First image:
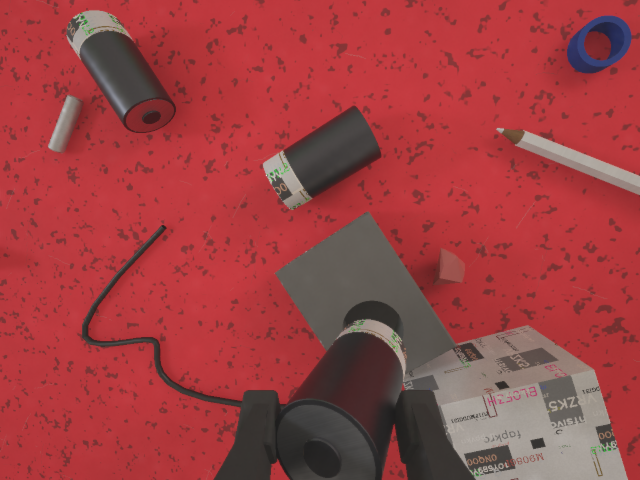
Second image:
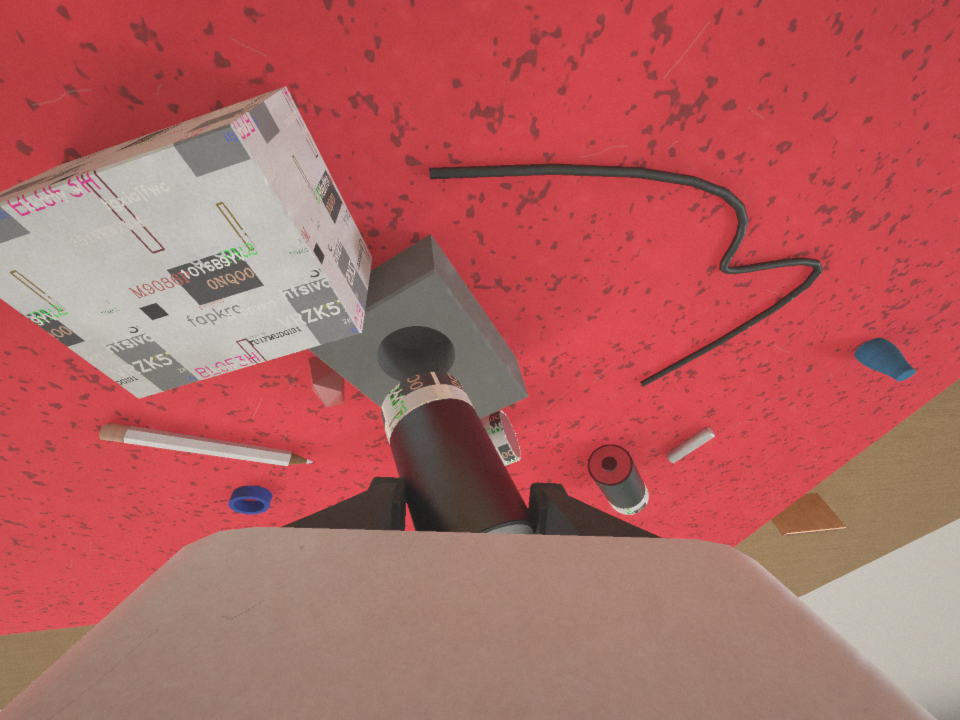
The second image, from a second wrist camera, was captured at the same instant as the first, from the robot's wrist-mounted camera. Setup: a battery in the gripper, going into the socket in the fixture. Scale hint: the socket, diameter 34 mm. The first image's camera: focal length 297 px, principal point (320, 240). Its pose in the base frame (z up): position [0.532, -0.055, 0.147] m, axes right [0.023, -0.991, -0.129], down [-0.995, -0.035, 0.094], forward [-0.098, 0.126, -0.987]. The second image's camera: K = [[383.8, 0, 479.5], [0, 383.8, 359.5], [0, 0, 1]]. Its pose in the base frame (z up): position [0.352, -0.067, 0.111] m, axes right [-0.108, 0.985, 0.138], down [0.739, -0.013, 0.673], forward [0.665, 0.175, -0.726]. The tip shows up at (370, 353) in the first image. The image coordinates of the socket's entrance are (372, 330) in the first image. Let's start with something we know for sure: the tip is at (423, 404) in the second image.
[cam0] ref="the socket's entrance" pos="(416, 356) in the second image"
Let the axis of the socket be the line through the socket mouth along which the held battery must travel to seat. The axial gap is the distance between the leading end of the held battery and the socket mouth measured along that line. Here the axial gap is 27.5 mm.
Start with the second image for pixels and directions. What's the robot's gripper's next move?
Tilt the battery's tail end 14.9 degrees left, pivoting on its tip. Shift the battery 2 mm left. Then guide it straight in.
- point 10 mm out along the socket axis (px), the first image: (373, 337)
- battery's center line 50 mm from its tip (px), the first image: (335, 427)
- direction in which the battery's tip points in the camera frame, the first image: [0.38, -0.12, 0.92]
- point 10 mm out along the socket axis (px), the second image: (417, 372)
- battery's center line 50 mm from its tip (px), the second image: (471, 520)
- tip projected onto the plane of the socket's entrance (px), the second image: (421, 356)
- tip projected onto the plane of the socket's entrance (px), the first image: (368, 330)
